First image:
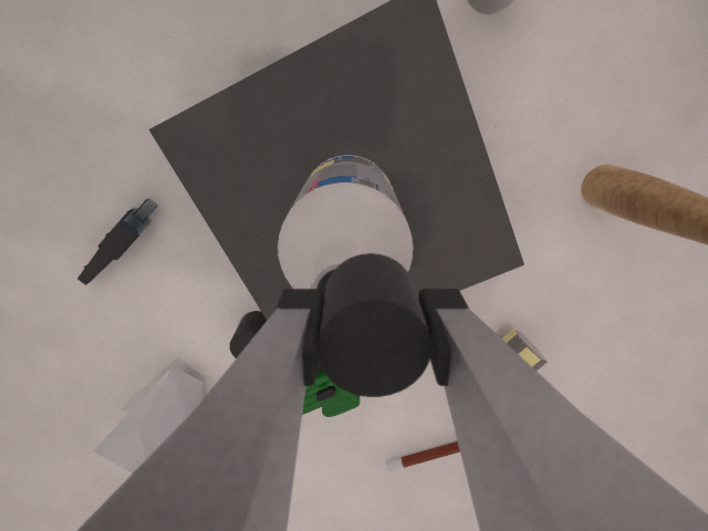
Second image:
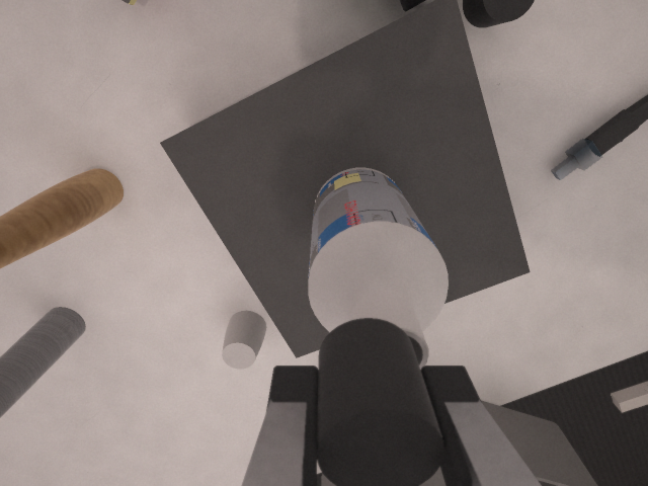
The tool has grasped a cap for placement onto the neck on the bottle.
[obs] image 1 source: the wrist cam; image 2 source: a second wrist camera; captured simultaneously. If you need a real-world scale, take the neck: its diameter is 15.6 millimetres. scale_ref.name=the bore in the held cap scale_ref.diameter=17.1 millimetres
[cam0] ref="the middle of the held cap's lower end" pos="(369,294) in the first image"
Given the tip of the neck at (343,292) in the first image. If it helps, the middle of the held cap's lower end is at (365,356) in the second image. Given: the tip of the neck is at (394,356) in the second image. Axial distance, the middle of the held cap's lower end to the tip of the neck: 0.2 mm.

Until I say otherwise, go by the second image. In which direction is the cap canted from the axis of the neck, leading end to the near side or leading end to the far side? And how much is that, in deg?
0.0°
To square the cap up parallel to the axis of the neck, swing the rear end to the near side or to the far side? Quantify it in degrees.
0.0°
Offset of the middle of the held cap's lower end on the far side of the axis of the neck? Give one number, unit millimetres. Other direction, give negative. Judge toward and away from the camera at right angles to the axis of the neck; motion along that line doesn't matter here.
-1.7
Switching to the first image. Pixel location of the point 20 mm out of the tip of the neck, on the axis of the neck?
(340,337)
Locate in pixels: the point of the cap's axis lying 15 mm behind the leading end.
(372,326)
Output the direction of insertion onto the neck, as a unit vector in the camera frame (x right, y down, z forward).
[0.00, -0.38, 0.93]
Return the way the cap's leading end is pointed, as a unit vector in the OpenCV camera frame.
[0.00, -0.38, 0.93]
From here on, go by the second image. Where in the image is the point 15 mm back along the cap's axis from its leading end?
(373,411)
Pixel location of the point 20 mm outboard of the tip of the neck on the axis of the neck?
(413,435)
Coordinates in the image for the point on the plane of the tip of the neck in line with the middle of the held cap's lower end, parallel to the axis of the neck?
(365,355)
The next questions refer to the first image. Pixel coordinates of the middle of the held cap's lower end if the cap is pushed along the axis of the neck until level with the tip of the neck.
(369,294)
